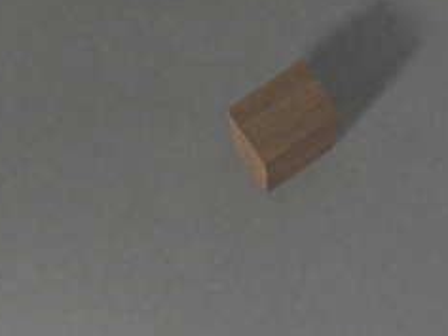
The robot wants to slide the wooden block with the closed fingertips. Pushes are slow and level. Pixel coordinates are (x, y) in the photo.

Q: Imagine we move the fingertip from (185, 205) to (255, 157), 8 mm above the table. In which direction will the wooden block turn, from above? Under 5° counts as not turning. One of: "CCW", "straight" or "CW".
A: straight
